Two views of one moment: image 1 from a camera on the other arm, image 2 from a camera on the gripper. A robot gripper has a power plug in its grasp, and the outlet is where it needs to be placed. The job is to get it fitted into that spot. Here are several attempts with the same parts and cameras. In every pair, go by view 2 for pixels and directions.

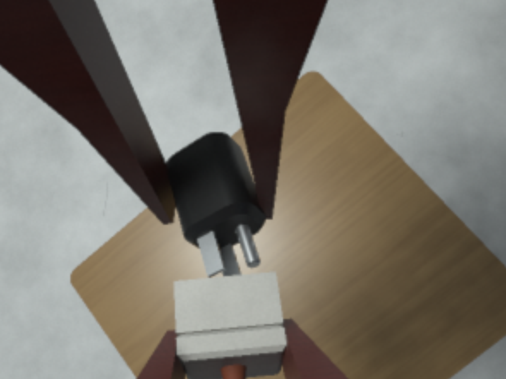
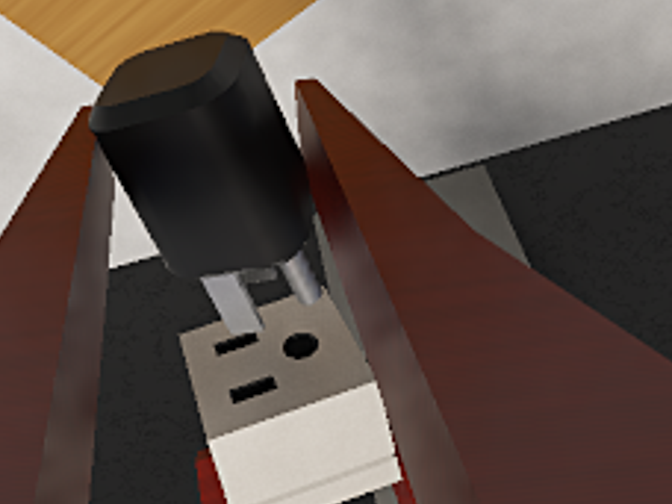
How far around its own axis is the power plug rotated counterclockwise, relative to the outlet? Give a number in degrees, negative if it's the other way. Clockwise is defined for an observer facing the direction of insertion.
-27

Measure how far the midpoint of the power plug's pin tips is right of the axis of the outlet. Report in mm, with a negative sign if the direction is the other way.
4.6

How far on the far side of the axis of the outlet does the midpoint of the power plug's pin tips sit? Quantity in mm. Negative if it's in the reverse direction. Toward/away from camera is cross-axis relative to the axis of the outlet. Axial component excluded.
2.7
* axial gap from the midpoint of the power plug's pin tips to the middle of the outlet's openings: 8.8 mm

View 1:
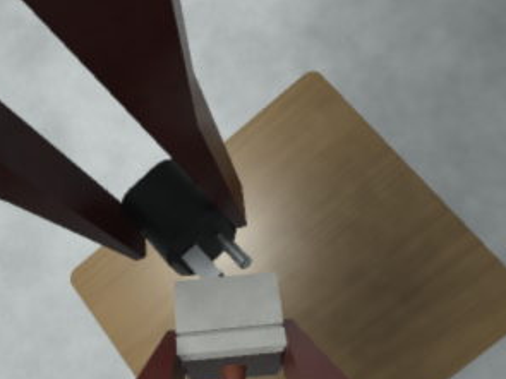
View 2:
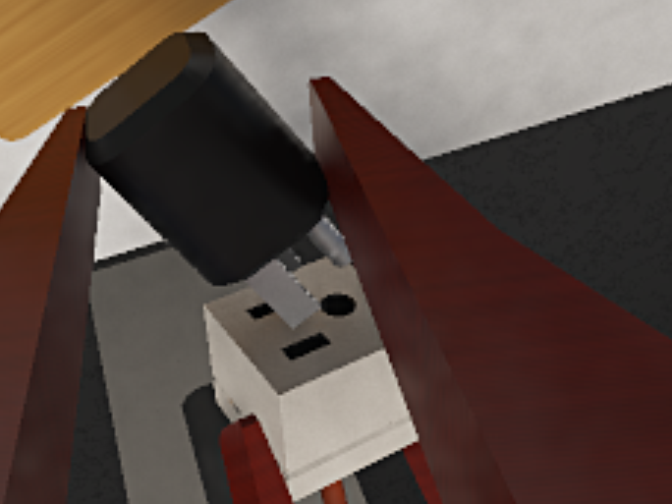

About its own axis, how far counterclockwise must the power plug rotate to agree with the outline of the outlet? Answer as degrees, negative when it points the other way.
18

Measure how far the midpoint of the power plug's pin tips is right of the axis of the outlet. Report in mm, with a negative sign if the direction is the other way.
2.2

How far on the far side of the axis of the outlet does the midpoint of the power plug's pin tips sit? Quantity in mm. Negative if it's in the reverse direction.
2.1
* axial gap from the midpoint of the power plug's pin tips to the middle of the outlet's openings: 6.7 mm

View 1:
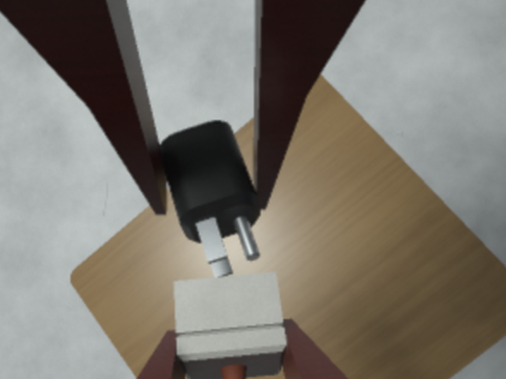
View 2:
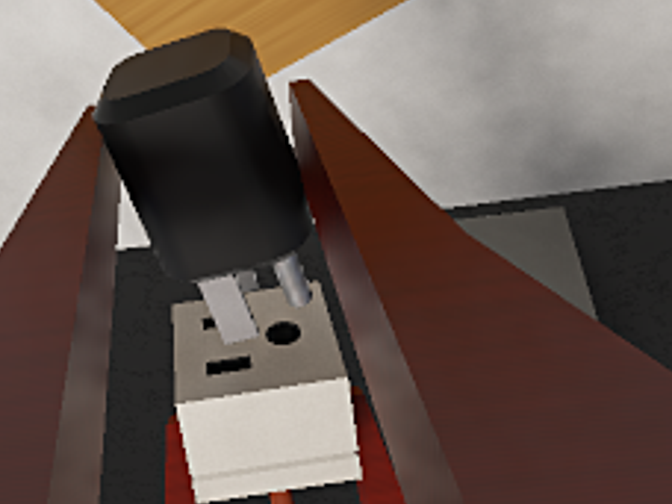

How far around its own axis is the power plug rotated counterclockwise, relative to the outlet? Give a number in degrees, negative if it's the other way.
-7

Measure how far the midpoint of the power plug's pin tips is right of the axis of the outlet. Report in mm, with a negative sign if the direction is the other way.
4.1

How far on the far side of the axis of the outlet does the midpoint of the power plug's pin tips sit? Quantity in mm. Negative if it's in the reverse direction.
-3.8
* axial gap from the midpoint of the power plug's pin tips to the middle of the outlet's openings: 9.0 mm

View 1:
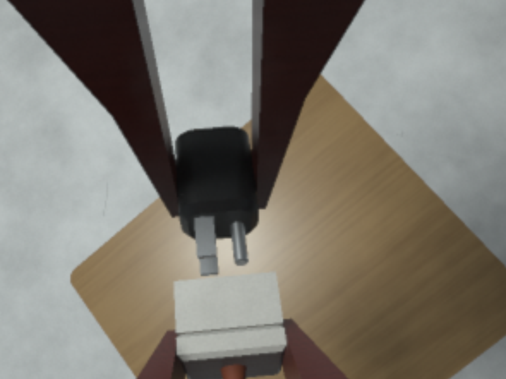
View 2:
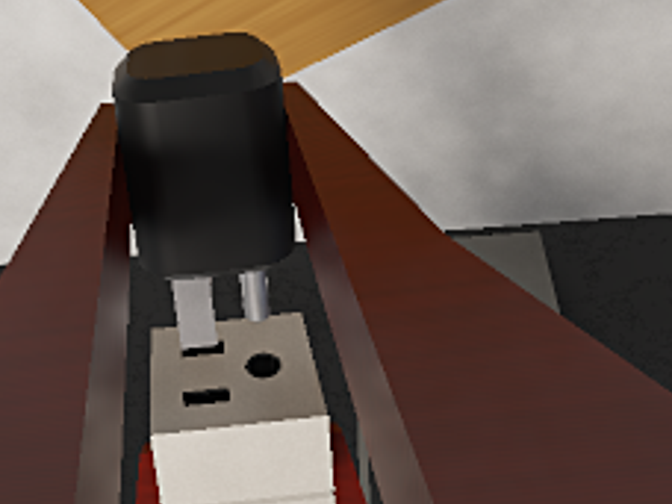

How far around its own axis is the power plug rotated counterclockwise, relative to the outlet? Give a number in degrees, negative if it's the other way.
0

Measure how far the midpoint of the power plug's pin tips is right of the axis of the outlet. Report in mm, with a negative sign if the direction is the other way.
0.0

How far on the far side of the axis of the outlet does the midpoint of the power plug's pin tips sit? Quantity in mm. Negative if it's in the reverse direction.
0.0
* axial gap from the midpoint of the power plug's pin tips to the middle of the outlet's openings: 10.9 mm
